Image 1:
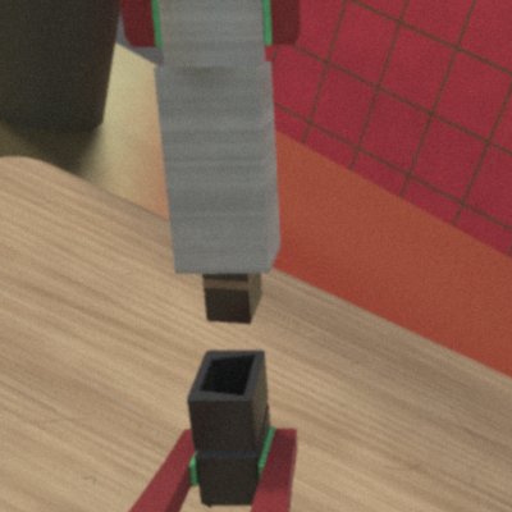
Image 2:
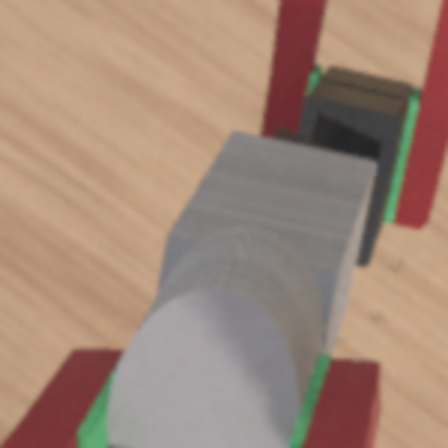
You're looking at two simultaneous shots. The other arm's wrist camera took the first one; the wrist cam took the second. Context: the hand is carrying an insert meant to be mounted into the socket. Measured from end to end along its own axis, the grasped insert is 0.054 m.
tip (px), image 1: (234, 310)
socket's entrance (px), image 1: (227, 374)
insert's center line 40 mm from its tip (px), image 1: (215, 63)
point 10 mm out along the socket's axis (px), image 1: (222, 324)
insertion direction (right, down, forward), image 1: [0.01, 0.89, 0.46]
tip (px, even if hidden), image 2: (302, 195)
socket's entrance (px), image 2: (337, 182)
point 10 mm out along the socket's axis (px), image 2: (327, 202)
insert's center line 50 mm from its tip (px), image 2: (213, 394)
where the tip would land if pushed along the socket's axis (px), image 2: (316, 169)
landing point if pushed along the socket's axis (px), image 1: (241, 376)

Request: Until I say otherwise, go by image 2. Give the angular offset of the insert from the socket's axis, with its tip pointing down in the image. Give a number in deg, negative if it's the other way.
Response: -5.9

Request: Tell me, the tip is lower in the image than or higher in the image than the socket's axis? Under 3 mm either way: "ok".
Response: ok

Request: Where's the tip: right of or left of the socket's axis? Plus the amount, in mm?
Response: left, 2.3 mm

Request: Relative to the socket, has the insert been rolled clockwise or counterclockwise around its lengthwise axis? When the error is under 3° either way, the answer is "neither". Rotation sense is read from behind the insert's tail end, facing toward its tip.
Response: neither

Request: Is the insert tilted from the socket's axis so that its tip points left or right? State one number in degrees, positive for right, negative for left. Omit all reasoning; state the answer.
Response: 1.2

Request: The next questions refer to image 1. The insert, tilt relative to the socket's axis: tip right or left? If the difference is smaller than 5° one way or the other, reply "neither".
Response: neither
